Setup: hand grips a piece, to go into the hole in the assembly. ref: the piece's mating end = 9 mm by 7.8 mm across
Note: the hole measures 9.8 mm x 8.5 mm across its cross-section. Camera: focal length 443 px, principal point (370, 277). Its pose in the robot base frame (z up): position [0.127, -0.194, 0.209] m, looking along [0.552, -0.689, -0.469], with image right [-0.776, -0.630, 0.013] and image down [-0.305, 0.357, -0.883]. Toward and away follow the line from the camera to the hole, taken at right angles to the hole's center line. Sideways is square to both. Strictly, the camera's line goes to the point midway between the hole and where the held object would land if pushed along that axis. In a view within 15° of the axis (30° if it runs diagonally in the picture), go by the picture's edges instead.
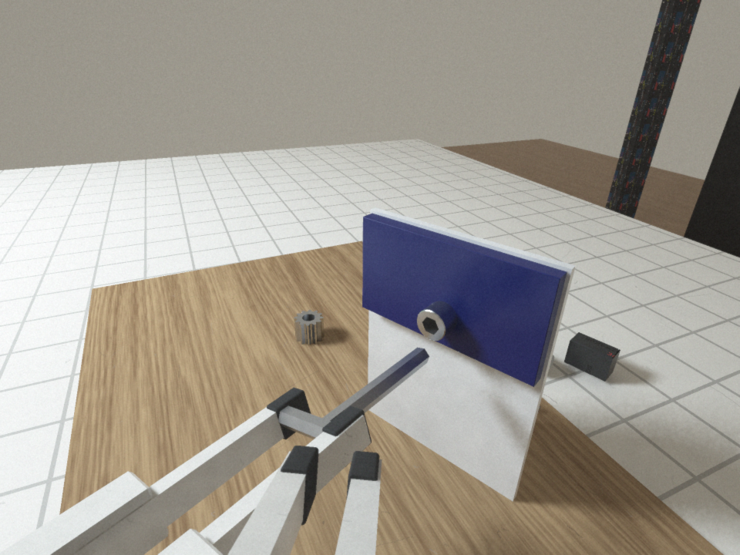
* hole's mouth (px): (430, 325)
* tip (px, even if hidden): (422, 354)
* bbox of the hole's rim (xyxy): [422, 317, 438, 334]
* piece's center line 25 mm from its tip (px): (392, 378)
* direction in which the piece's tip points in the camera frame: [0.65, -0.31, 0.70]
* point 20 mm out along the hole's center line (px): (406, 344)
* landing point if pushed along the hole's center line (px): (427, 350)
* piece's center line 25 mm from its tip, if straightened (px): (392, 379)

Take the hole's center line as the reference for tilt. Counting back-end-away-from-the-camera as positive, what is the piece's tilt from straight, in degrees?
-1.9 degrees

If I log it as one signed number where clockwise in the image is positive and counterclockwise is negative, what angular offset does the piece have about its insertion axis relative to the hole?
-17.6°

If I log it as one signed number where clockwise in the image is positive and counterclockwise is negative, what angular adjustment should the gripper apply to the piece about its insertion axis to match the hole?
17.6°

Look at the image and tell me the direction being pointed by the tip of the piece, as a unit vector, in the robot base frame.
[-0.02, -1.00, -0.04]

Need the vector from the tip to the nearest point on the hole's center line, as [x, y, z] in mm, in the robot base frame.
[-0.5, 0.0, 15.5]

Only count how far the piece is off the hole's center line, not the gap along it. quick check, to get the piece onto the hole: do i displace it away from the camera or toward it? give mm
toward the camera, 13 mm

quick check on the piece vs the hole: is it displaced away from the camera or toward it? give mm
away from the camera, 13 mm

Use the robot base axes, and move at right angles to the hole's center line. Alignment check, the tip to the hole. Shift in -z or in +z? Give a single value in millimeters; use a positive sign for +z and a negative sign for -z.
16

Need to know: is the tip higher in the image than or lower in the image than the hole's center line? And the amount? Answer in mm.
lower, 9 mm

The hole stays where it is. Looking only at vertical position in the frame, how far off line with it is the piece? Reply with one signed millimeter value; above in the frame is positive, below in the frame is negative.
-9 mm

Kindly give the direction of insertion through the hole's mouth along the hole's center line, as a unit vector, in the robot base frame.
[-0.02, -1.00, 0.00]
